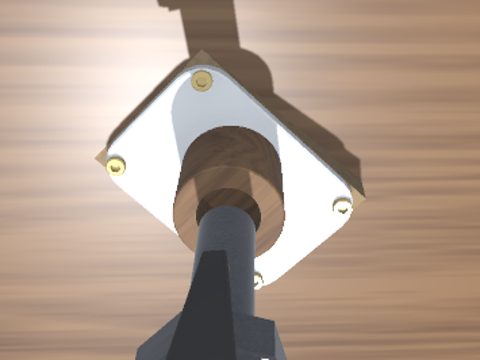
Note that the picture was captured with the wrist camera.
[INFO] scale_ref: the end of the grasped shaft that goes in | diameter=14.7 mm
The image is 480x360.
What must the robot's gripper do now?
It's lined up and straight, so slide it straight in.
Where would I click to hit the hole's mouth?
(228, 216)
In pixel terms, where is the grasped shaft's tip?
(227, 227)
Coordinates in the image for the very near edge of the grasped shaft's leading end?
(228, 207)
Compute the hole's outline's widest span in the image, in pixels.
65 px
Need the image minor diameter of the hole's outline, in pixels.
56 px
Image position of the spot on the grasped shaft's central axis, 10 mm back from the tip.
(225, 249)
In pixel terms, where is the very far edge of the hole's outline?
(226, 244)
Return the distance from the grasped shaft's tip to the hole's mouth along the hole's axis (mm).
6.1 mm
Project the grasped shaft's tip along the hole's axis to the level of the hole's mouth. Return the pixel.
(228, 215)
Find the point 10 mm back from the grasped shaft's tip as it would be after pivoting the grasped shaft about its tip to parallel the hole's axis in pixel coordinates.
(225, 249)
